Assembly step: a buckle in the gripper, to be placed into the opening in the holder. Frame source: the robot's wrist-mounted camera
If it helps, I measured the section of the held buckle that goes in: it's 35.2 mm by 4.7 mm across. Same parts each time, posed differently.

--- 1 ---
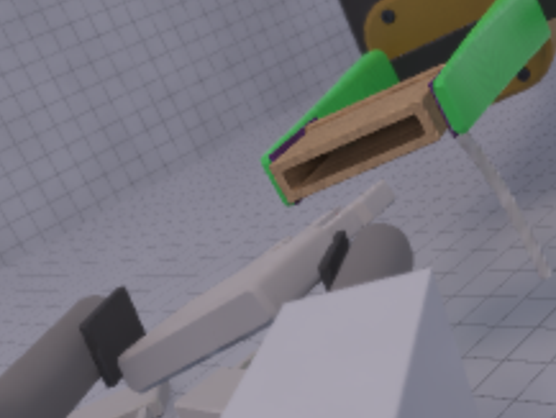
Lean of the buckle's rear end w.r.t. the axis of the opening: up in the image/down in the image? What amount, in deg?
4 degrees down
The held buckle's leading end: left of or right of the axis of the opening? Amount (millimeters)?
3.5 mm right
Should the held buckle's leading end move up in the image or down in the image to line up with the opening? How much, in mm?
6.4 mm up
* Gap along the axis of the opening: 23.4 mm

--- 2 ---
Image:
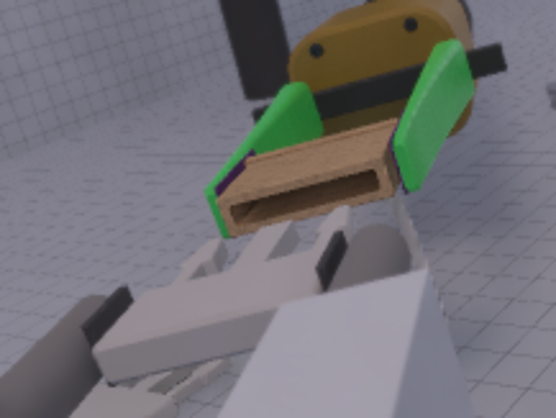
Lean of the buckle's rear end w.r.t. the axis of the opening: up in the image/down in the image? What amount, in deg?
0 degrees
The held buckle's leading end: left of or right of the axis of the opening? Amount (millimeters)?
0.0 mm
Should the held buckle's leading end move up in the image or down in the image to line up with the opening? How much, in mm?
0.0 mm
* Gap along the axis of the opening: 22.2 mm

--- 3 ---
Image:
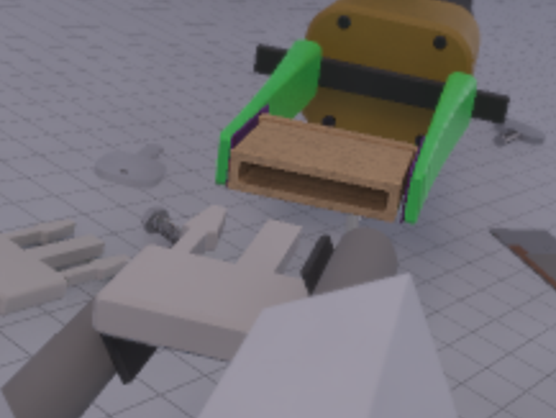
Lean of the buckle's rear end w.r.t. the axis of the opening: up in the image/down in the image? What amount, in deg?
0 degrees
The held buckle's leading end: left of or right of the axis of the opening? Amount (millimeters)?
0.2 mm right
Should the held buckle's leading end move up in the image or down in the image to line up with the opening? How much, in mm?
0.2 mm up
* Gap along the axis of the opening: 29.3 mm

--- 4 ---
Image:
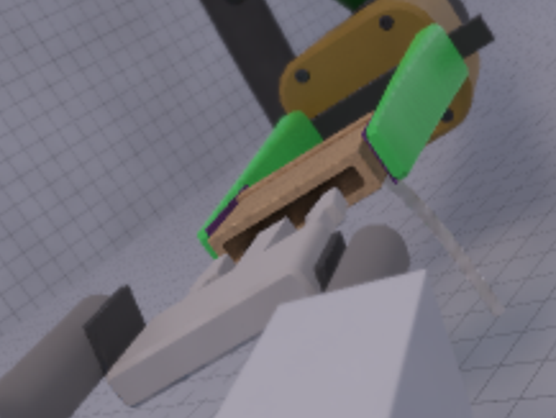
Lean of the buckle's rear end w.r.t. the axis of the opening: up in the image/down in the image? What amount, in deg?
0 degrees
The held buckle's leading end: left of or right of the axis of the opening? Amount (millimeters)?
0.0 mm
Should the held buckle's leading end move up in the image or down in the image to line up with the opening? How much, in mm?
0.0 mm
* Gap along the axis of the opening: 11.2 mm

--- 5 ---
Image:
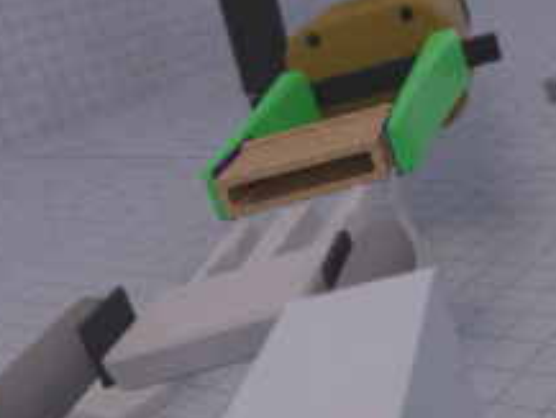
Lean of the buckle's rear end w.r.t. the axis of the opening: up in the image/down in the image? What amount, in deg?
8 degrees down
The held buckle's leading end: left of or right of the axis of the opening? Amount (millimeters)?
7.2 mm right
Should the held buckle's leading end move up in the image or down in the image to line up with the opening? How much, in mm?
1.6 mm down
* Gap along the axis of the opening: 27.7 mm
